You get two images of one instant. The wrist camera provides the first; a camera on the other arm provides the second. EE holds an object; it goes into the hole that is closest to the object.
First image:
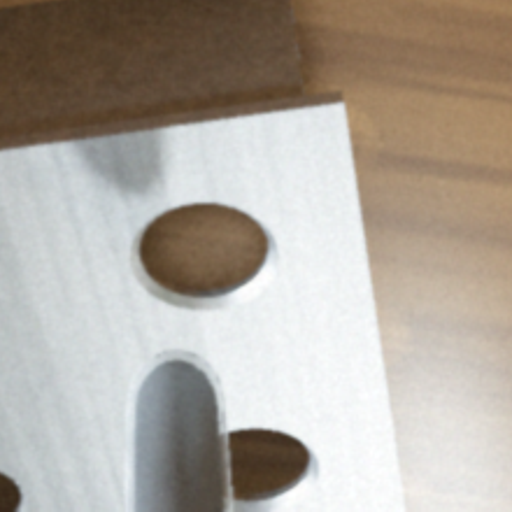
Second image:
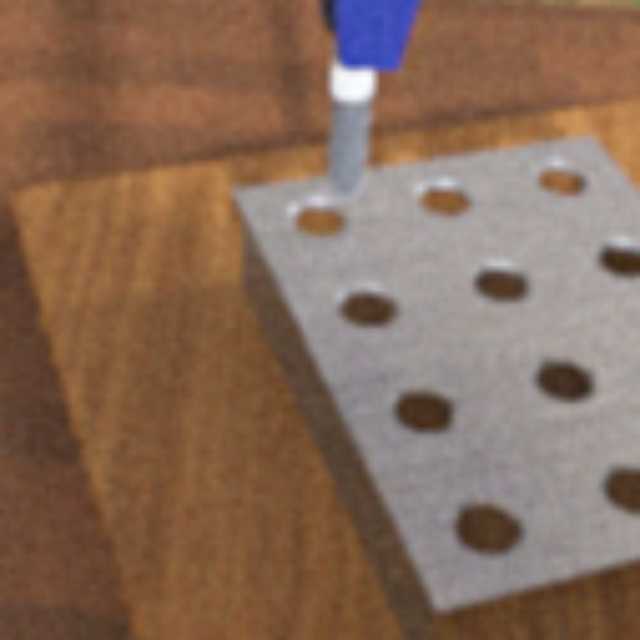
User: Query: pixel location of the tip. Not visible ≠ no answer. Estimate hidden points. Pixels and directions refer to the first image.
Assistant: (175, 362)
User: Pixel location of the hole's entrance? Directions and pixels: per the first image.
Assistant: (204, 257)
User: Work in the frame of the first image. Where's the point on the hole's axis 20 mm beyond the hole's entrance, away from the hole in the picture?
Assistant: (208, 445)
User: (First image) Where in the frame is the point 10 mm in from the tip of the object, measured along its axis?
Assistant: (177, 459)
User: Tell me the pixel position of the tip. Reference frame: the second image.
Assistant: (344, 196)
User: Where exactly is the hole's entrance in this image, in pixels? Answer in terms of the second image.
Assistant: (319, 218)
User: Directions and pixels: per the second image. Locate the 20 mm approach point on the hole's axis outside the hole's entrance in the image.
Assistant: (325, 146)
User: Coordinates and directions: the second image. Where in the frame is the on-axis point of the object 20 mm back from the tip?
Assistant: (349, 122)
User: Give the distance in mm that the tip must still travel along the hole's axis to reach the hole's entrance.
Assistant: 8.0 mm
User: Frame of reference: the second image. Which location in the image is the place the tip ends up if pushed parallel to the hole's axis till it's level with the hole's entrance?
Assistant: (341, 224)
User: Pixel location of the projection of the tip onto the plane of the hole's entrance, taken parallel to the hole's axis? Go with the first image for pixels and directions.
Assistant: (175, 293)
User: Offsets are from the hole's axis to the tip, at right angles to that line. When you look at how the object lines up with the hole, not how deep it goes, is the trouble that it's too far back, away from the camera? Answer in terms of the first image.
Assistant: Yes
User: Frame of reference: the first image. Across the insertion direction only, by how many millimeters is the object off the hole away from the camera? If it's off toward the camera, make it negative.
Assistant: +4.8 mm
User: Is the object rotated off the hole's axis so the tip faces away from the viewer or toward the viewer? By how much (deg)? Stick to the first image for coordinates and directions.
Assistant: 1° away
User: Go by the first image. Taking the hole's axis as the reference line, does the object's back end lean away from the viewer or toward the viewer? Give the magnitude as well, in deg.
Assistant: 1° toward
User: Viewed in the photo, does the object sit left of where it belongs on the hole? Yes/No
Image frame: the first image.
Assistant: Yes
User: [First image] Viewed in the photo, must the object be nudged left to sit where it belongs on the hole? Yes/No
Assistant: No
